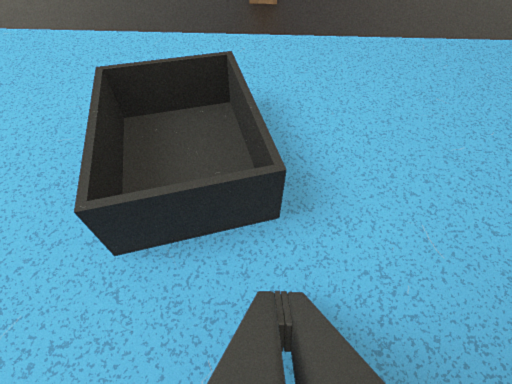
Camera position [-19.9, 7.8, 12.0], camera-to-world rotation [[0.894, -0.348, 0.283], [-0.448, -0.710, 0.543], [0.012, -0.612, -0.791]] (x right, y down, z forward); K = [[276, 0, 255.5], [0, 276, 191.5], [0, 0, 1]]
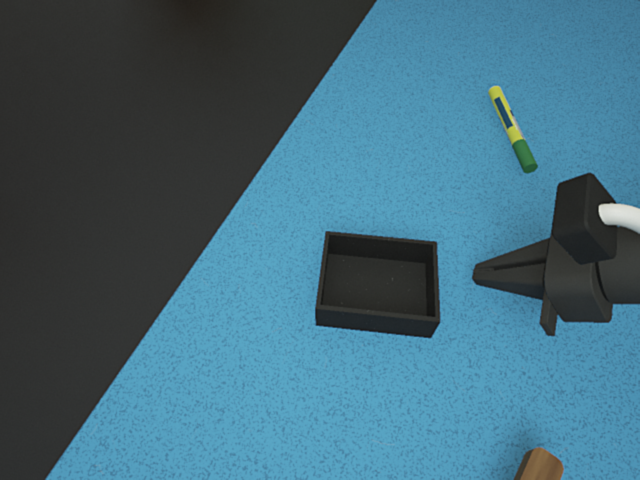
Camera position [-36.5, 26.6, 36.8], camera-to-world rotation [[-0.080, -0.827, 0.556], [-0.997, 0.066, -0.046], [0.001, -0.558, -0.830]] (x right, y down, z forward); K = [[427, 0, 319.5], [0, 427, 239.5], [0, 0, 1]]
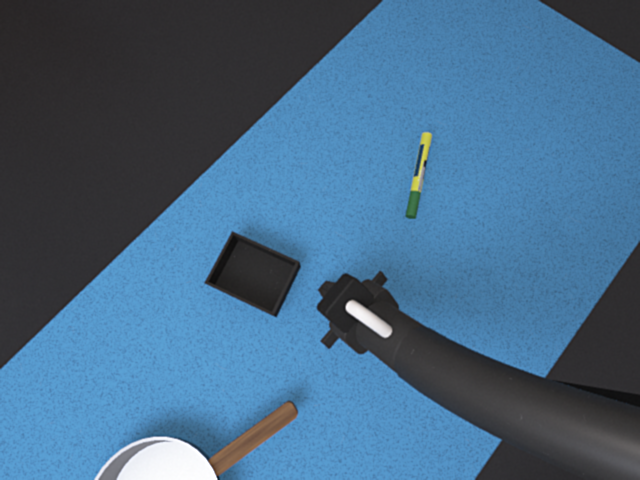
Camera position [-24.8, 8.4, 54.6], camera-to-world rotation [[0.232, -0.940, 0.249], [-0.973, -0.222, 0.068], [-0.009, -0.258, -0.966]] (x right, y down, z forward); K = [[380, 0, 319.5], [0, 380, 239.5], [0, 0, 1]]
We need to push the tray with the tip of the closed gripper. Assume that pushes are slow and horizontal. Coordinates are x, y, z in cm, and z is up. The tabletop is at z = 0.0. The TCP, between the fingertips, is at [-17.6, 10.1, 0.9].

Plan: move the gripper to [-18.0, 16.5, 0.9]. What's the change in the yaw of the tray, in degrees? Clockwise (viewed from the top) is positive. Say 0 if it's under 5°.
0
